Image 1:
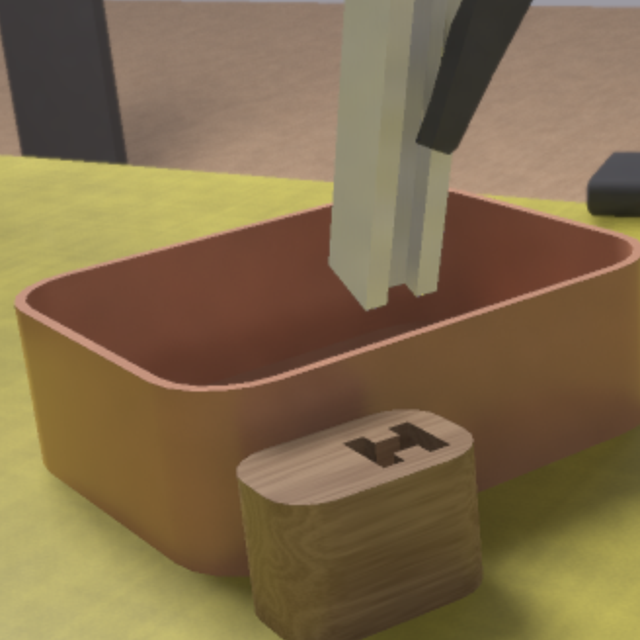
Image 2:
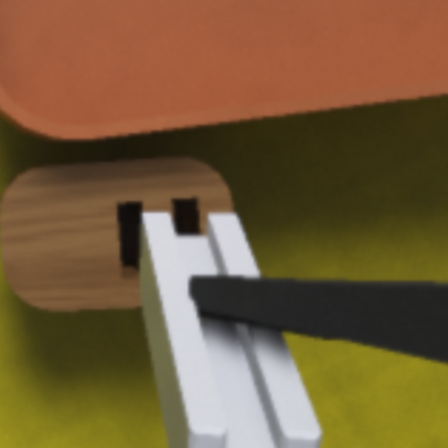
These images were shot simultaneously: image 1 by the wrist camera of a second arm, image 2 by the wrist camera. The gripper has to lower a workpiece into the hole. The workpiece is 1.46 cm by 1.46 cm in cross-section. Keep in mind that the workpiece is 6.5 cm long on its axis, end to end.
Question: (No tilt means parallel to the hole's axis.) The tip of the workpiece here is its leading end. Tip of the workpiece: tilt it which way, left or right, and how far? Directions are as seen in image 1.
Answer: 8° to the right
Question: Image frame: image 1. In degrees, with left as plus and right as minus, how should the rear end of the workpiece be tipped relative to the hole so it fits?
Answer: +8°
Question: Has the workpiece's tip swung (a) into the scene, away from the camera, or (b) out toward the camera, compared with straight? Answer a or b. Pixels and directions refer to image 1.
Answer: a
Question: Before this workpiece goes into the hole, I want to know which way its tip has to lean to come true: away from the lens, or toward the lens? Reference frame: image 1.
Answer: Toward the lens
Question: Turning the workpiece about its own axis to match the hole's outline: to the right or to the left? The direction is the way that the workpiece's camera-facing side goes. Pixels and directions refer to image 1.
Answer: Right
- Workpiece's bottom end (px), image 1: (382, 280)
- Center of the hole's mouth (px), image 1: (396, 444)
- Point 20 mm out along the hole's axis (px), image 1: (387, 346)
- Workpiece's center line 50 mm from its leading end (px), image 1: (403, 35)
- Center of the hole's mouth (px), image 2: (159, 238)
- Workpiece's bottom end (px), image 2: (186, 251)
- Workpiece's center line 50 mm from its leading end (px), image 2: (231, 414)
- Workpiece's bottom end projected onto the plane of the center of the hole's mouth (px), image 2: (160, 239)
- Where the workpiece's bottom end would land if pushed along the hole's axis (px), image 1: (397, 444)
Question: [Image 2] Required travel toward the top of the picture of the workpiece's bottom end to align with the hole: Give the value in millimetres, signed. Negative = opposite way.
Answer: 0.1
